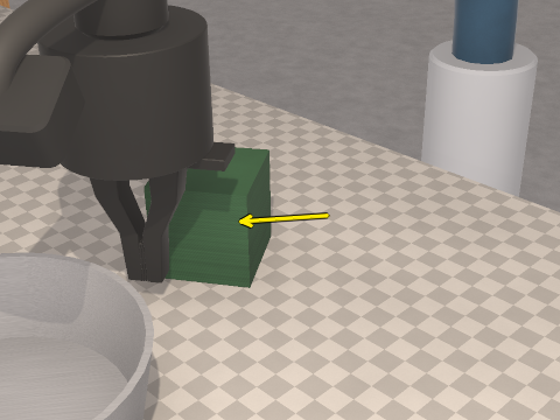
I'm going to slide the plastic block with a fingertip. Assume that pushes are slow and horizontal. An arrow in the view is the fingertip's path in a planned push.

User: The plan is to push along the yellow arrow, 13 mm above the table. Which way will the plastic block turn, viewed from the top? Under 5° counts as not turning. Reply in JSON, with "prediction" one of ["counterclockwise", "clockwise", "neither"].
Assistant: {"prediction": "counterclockwise"}
